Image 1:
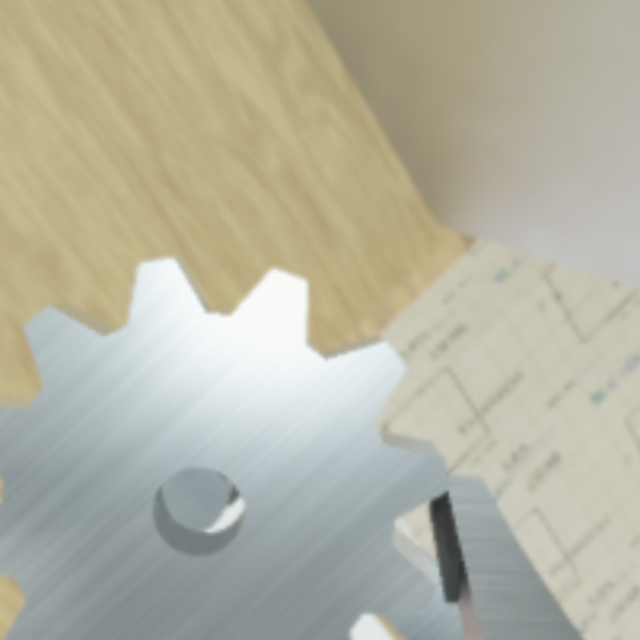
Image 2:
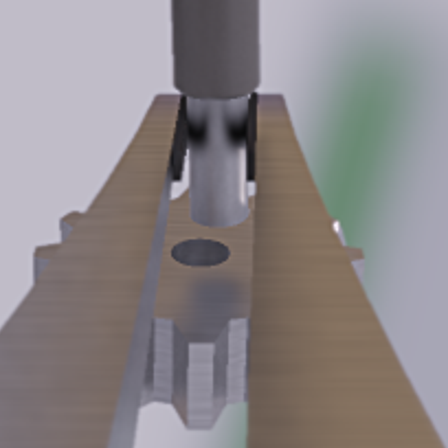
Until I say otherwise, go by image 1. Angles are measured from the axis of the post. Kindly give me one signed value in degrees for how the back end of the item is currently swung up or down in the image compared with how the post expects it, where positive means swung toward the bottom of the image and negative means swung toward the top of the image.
-2°
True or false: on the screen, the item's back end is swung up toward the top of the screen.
True
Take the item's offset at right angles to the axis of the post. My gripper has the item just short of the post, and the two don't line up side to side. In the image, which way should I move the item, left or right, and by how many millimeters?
Left, 2 mm
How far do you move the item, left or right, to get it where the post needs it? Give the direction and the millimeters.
2 mm left
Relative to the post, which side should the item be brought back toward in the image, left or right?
Left
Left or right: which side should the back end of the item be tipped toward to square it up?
Left
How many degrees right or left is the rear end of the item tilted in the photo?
2° right.
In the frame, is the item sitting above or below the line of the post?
Above
